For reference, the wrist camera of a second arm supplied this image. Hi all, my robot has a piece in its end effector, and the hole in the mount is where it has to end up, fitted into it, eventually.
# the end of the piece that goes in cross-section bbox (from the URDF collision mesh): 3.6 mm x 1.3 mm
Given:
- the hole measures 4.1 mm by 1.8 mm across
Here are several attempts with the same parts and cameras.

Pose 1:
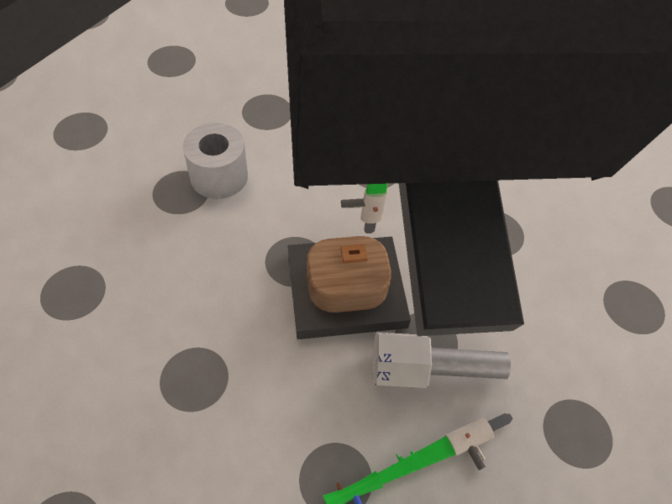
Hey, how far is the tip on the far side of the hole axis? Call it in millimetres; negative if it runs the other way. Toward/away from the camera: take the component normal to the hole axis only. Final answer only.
0.9
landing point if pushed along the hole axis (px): (365, 251)
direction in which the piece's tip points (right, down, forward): [-0.05, 0.51, 0.86]
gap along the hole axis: 11.9 mm

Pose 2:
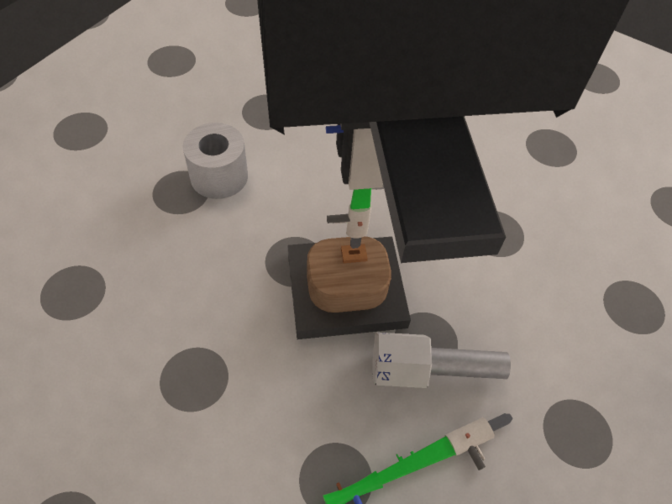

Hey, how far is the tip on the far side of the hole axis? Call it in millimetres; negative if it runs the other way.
0.0
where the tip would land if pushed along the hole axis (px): (354, 252)
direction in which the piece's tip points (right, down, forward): [-0.05, 0.55, 0.84]
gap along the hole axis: 3.0 mm

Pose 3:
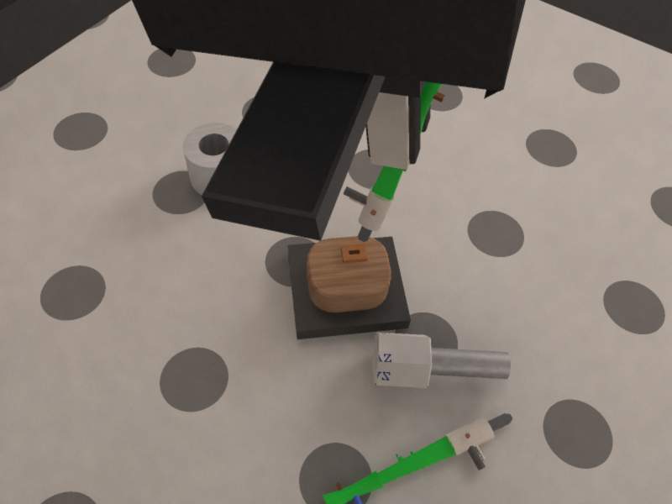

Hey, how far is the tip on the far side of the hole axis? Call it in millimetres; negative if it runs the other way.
-9.4
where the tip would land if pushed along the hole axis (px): (356, 275)
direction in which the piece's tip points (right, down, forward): [-0.21, 0.54, 0.81]
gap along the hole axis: 21.7 mm

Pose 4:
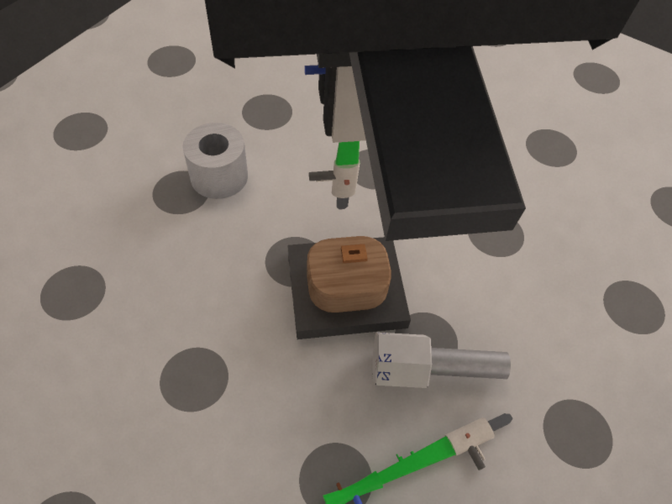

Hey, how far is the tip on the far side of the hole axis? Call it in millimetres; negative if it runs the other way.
-3.5
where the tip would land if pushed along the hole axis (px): (337, 258)
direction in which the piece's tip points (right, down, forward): [-0.05, 0.48, 0.87]
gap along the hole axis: 29.5 mm

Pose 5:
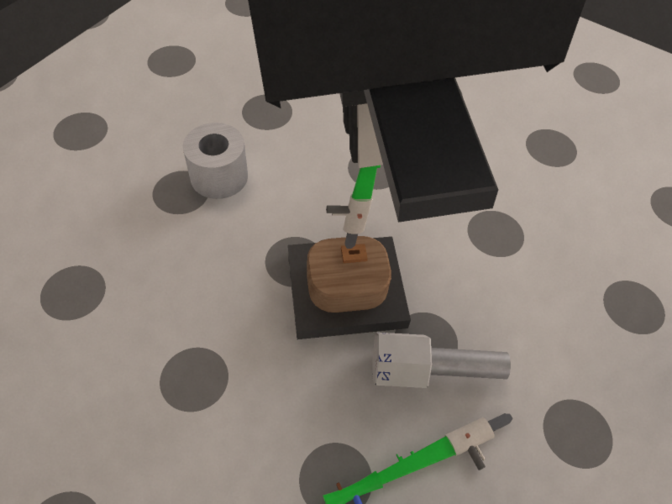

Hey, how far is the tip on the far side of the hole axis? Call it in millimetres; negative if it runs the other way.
-1.9
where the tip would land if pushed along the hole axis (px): (348, 255)
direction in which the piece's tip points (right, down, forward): [-0.15, 0.68, 0.72]
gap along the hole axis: 5.2 mm

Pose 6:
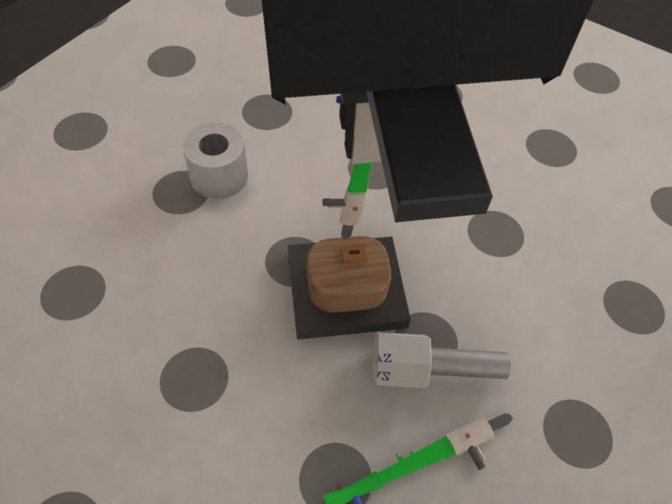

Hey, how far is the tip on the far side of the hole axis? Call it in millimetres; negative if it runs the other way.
3.6
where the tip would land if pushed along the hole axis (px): (344, 242)
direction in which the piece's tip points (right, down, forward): [-0.15, 0.64, 0.76]
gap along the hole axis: 3.0 mm

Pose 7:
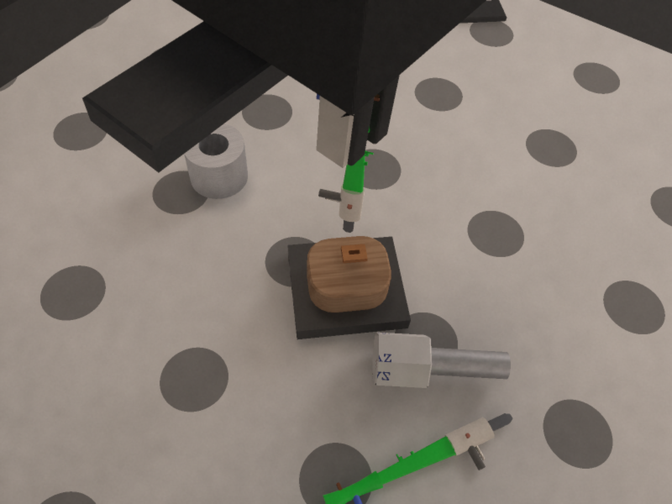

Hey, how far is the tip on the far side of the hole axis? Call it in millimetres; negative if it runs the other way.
0.6
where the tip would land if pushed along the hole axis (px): (345, 249)
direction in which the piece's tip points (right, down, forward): [-0.05, 0.53, 0.85]
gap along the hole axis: 11.4 mm

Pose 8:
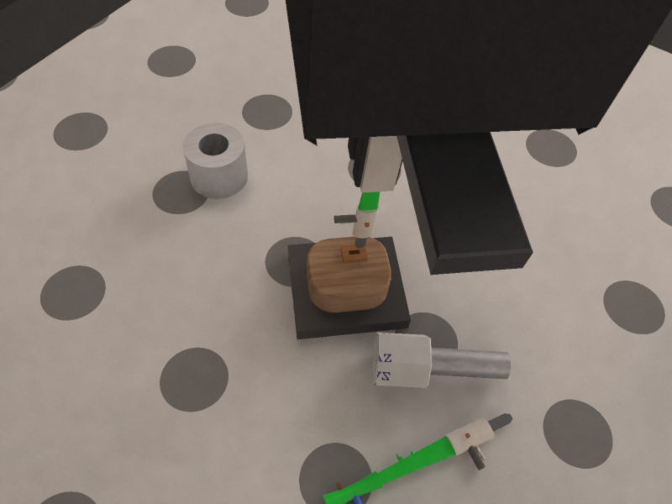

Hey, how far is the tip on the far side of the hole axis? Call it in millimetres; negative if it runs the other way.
2.0
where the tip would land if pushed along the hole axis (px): (359, 248)
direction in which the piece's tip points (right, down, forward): [-0.08, 0.53, 0.84]
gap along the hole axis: 0.7 mm
